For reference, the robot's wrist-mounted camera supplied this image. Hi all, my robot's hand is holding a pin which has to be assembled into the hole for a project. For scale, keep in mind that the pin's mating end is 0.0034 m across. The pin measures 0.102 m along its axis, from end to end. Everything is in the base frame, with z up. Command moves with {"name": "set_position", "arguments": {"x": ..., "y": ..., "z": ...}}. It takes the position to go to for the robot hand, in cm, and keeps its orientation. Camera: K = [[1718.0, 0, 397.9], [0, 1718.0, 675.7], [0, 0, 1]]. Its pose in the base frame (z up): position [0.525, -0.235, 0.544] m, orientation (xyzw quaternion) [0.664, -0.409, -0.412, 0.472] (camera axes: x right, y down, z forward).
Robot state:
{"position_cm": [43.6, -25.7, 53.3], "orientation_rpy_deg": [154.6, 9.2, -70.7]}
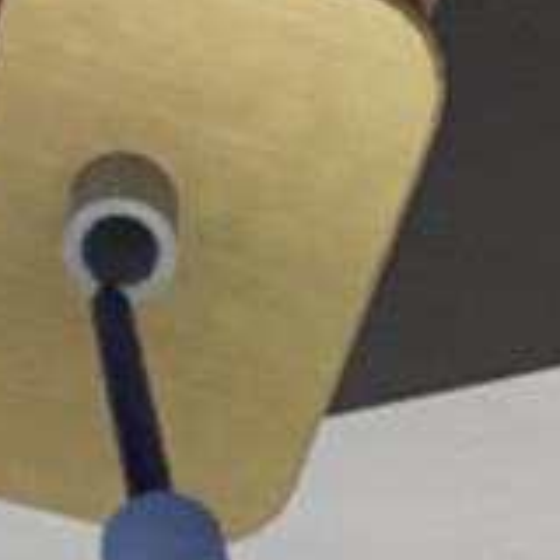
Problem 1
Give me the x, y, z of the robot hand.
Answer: [43.6, -25.7, 53.3]

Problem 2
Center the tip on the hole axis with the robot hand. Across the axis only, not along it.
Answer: {"name": "set_position", "arguments": {"x": 43.8, "y": -25.8, "z": 53.1}}

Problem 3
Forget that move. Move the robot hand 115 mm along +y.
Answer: {"name": "set_position", "arguments": {"x": 43.6, "y": -14.2, "z": 53.3}}
